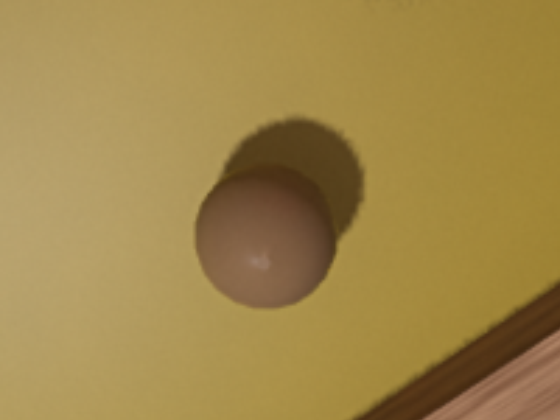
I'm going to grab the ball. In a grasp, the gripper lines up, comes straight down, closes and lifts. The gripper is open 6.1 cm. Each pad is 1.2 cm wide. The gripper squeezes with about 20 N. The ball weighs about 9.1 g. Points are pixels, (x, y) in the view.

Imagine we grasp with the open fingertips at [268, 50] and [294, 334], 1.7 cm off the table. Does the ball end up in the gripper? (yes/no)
yes
